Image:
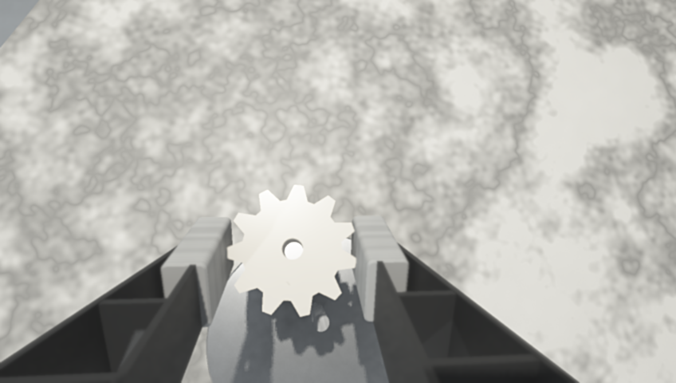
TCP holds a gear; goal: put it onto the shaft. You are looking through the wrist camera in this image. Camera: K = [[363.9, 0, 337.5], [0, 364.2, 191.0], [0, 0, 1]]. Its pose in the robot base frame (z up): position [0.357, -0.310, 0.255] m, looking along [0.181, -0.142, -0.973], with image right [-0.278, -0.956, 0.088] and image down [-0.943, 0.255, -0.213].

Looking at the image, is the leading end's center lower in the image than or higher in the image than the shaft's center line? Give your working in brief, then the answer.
Leading end at (294, 251), shaft at (320, 322)
Gap along the axis ≈ 11.8 mm
Pushed straight on, it lands at (295, 253)
Its miss has a component of 69.6 px up in the image
Scale that way ≈ 2.67 px/mm
Offset = 69.6 / 2.67 = 26.1 mm
Answer: Higher
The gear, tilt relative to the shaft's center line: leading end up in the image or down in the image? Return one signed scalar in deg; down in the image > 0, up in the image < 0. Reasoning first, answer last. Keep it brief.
Leading end at (294, 251)
10 mm back along its center line: (293, 250)
If it were straight, that would be at (293, 250)
The difference has a component of 0.0 px down in the image
At about 3.02 px/mm, that's 0.0 / 3.02 = 0.0 mm
Its rear end leans asin(0.0 / 10) = 0° that way
Answer: 0
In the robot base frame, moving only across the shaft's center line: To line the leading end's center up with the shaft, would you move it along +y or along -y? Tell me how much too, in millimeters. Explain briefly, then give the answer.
Move right ≈ 10.5 mm, along [-0.28, -0.96, 0.00]
Move down in the image ≈ 26.0 mm, along [-0.96, 0.28, 0.00]
y: 10.5 × -0.96 + 26.0 × 0.28 = -2.8 mm
Answer: 2.8 mm -y
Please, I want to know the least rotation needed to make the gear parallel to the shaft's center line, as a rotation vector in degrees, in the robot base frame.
[0, 0, 0]
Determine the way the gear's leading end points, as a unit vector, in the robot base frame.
[0.00, 0.00, -1.00]
